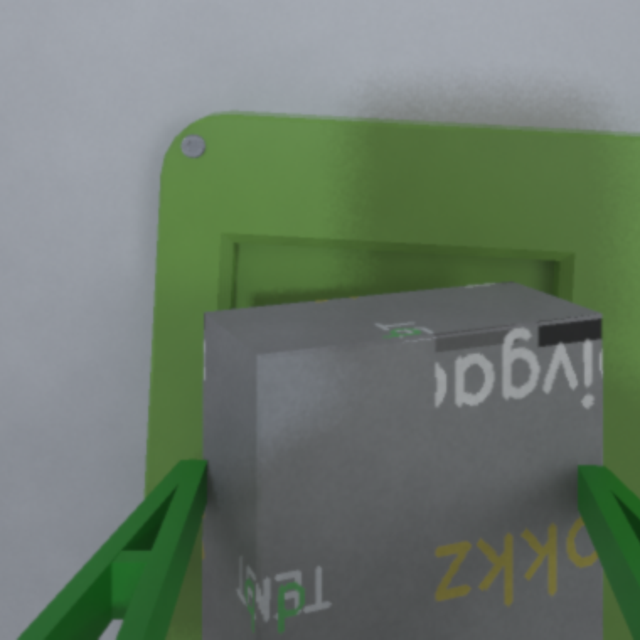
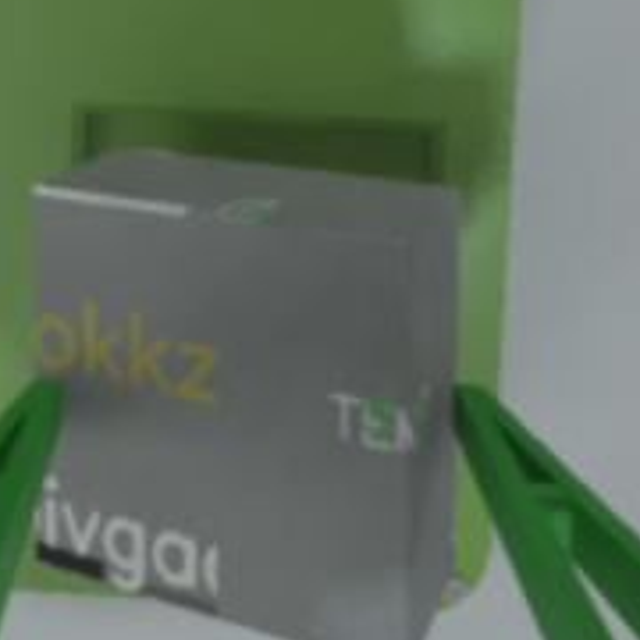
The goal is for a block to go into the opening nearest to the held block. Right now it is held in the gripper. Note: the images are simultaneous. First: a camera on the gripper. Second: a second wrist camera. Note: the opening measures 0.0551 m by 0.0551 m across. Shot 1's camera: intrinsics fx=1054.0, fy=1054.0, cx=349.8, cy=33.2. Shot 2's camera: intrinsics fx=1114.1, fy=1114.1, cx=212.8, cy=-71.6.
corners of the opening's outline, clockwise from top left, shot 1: x=232, y=245, x=562, y=263, x=543, y=591, x=215, y=572
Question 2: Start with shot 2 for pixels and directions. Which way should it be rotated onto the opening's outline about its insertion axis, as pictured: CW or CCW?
CW
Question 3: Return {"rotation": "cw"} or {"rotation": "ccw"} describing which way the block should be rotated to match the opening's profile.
{"rotation": "cw"}
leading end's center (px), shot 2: x=279, y=342
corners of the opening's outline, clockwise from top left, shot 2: x=84, y=114, x=434, y=133, x=414, y=480, x=66, y=460
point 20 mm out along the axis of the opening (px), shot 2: x=253, y=347
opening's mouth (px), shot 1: x=388, y=418
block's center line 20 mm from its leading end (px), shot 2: x=219, y=403
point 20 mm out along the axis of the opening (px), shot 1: x=391, y=469
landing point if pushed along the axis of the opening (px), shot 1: x=365, y=418
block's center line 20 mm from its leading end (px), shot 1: x=430, y=519
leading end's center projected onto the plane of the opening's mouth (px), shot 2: x=273, y=297
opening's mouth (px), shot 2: x=249, y=297
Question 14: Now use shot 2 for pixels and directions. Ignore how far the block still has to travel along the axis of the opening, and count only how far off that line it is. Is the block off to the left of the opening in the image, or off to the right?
It's off to the right.
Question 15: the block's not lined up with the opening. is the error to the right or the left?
to the right
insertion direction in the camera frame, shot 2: [0.01, -0.01, 1.00]
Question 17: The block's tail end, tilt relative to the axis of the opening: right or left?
left
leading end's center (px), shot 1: x=366, y=465
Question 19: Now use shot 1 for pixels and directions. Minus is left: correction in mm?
3.7 mm
